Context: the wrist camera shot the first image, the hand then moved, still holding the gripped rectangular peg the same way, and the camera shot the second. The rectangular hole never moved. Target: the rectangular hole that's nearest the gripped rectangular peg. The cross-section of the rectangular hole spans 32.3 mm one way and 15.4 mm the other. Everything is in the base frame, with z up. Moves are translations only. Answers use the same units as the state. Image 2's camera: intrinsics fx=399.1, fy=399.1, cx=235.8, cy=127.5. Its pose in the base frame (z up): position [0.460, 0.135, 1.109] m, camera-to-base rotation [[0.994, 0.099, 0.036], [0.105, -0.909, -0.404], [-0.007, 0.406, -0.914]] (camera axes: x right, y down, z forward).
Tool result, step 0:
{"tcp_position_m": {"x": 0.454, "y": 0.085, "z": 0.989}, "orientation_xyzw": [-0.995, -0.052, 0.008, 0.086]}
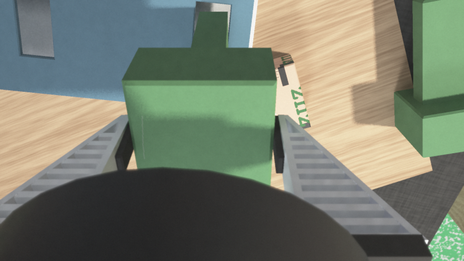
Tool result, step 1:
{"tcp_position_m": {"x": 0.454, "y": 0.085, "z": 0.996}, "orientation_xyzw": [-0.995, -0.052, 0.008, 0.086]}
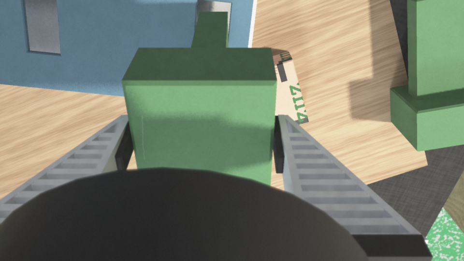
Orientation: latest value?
[-0.995, -0.052, 0.008, 0.086]
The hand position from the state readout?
{"x": 0.454, "y": 0.085, "z": 0.996}
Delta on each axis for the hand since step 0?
{"x": 0.000, "y": 0.000, "z": 0.007}
